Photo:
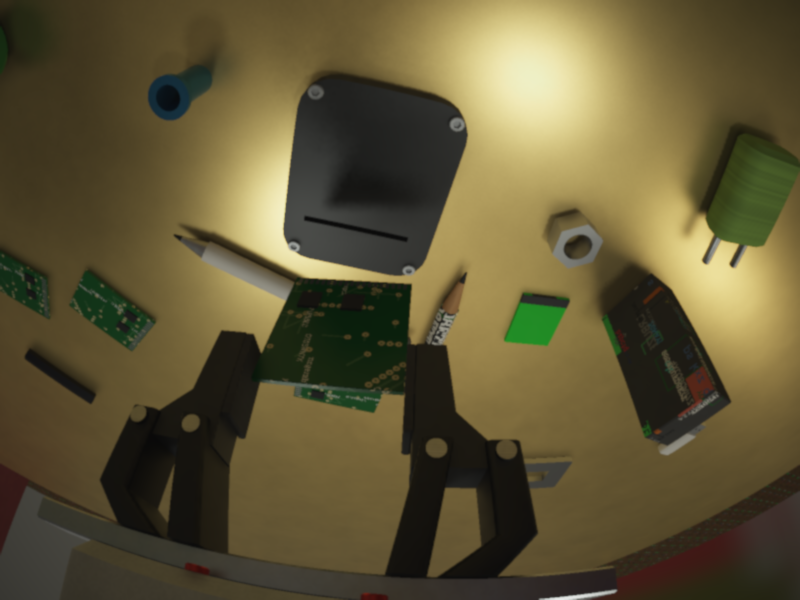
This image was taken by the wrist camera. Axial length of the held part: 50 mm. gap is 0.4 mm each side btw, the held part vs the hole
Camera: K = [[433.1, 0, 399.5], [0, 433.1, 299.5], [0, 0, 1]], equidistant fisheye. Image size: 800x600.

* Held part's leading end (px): (353, 281)
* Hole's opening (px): (356, 228)
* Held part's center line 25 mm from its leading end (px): (341, 326)
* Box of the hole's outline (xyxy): [303, 215, 408, 242]
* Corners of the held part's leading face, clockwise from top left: (297, 276), (411, 283), (411, 287), (298, 280)
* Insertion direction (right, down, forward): [0.03, -0.67, 0.74]
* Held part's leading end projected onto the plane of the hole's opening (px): (361, 239)

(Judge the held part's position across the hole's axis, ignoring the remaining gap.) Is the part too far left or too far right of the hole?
right

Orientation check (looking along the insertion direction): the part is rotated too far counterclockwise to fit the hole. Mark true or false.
True

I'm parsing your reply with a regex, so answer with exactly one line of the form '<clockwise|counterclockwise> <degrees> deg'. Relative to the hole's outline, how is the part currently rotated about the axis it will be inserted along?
counterclockwise 12.3 deg

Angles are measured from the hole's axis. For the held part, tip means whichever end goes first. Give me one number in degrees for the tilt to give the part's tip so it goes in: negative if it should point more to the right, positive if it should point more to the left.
+3.4°

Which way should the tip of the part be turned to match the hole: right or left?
Left

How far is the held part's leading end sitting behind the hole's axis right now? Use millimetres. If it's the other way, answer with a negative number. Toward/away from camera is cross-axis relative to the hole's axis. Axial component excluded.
4.7

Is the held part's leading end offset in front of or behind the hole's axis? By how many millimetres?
4.7 mm behind

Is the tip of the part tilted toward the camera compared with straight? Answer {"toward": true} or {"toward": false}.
{"toward": false}

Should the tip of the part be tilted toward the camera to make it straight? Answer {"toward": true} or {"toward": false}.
{"toward": true}
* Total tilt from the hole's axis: 7.4 degrees
